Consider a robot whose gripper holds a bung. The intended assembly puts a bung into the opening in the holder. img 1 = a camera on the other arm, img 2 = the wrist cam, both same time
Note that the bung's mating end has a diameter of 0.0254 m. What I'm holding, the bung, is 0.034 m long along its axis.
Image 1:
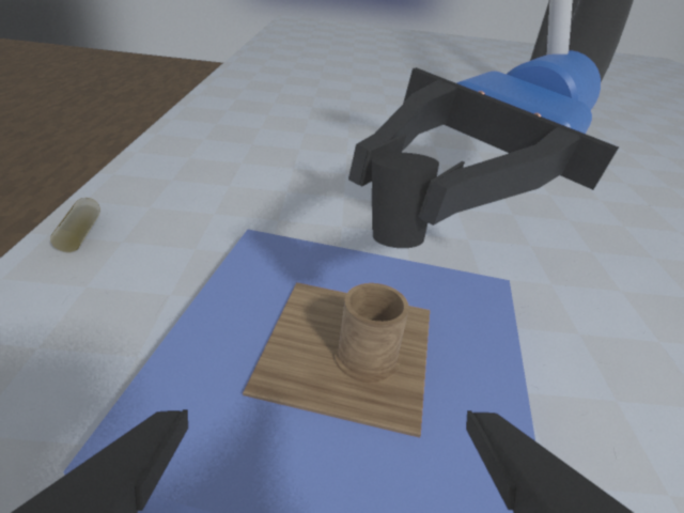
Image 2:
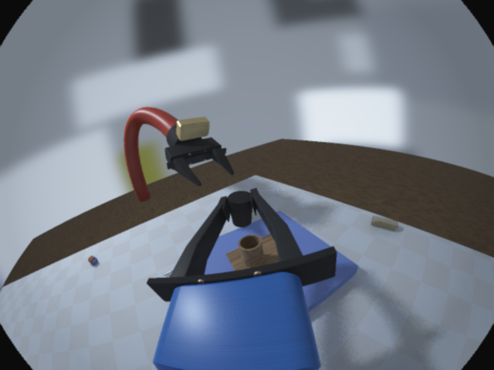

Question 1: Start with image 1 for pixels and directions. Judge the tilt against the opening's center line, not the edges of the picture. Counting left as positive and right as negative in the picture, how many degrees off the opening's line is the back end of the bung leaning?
5°

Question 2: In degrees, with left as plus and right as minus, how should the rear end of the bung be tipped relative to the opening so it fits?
-5°

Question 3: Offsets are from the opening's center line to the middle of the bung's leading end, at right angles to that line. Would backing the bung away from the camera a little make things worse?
Yes

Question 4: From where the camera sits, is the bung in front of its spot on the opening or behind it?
behind

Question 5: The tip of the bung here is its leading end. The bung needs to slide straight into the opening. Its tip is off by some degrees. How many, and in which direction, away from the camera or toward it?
7 degrees, toward the camera.

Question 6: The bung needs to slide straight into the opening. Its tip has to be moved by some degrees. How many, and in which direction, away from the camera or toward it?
7 degrees, away from the camera.

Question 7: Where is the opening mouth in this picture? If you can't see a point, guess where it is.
(376, 302)

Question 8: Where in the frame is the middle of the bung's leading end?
(398, 237)

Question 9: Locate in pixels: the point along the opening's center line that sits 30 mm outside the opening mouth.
(386, 250)

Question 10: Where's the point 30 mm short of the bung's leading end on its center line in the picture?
(404, 170)

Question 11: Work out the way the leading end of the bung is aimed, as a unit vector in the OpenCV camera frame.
[-0.03, 0.89, 0.45]

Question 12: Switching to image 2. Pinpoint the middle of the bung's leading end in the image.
(242, 221)

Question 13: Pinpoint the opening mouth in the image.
(249, 242)

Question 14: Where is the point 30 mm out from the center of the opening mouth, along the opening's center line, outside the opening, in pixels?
(245, 224)

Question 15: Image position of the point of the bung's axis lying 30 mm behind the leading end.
(240, 199)

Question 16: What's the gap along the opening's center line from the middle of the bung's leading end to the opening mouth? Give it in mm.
37.0 mm

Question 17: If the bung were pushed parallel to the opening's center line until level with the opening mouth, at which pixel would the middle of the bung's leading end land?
(247, 244)

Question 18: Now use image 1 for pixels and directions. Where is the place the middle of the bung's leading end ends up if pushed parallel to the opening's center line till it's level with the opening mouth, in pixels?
(385, 302)

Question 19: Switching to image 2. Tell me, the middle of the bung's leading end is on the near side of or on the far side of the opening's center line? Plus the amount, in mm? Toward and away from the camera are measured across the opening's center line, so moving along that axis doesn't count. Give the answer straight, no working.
near side, 2.9 mm
